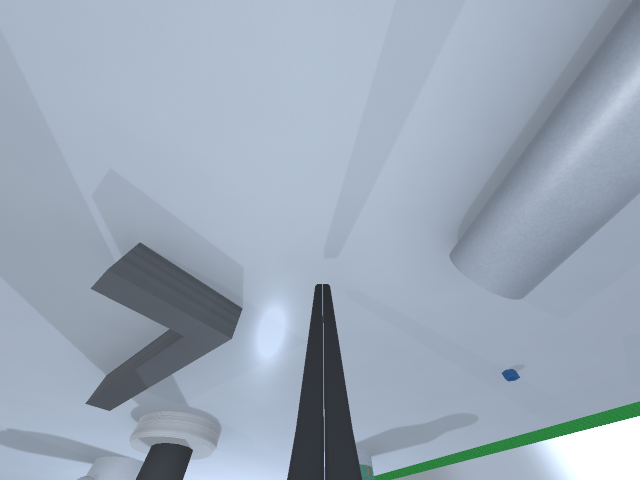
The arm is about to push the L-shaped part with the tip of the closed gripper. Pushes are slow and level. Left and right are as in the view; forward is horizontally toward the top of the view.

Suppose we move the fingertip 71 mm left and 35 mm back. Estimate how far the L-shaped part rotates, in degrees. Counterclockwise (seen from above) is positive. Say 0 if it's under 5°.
0

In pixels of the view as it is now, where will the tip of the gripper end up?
(208, 326)

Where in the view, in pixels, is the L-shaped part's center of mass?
(157, 347)

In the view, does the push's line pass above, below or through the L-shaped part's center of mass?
Through it

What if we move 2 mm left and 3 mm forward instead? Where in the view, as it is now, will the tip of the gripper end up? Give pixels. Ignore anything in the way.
(318, 282)

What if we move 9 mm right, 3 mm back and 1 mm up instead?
(339, 291)
